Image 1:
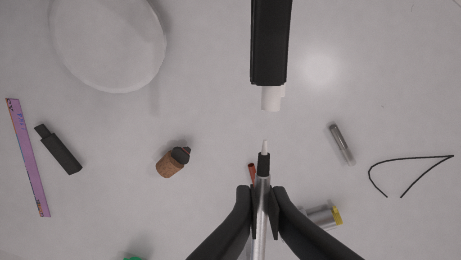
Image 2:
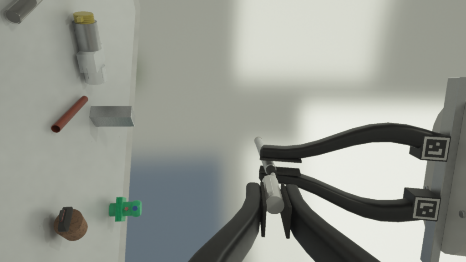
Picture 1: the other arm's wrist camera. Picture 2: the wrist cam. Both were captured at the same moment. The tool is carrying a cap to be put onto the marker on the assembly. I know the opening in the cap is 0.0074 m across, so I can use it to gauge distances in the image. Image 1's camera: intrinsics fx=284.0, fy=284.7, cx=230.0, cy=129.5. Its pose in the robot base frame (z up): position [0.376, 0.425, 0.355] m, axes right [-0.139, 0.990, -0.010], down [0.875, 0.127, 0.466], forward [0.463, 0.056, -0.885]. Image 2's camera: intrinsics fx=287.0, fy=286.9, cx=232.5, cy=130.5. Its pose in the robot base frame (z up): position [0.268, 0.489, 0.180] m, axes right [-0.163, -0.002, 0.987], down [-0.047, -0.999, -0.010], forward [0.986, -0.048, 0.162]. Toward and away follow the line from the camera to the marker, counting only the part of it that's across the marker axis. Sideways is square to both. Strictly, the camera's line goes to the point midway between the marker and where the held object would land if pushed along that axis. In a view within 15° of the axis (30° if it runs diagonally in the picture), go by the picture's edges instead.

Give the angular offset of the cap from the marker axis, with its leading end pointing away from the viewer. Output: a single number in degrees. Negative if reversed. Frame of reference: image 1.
-2.8
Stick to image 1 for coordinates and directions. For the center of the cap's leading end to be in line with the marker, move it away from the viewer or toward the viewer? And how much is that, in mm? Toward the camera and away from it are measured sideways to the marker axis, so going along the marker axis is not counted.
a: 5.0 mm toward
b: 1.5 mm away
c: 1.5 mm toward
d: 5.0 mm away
a
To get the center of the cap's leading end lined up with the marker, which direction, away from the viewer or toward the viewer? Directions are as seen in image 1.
Toward
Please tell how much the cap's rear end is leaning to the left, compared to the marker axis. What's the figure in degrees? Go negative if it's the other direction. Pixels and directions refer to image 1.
1.3
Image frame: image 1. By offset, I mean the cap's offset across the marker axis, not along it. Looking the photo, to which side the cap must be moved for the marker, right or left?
Left
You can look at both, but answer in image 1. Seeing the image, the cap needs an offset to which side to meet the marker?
The left
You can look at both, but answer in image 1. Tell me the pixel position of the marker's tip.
[265, 140]
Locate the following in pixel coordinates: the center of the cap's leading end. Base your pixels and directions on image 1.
[270, 109]
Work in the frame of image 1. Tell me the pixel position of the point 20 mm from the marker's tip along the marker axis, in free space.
[267, 99]
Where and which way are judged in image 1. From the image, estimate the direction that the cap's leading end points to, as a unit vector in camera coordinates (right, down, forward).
[-0.01, 0.96, 0.27]
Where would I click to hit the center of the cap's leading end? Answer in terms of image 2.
[269, 182]
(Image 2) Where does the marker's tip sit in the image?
[274, 178]
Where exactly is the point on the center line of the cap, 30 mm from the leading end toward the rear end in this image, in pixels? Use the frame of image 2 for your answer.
[274, 204]
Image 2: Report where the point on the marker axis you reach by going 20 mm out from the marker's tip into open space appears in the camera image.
[279, 190]
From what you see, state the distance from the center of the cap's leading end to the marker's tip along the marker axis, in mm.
14.0 mm
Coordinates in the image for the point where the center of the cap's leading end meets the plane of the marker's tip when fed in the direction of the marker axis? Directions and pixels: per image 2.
[267, 175]
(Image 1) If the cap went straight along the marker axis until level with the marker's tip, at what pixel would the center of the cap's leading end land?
[268, 136]
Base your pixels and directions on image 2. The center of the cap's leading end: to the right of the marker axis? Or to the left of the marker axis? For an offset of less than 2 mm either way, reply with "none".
Left
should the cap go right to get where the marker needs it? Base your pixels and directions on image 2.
yes
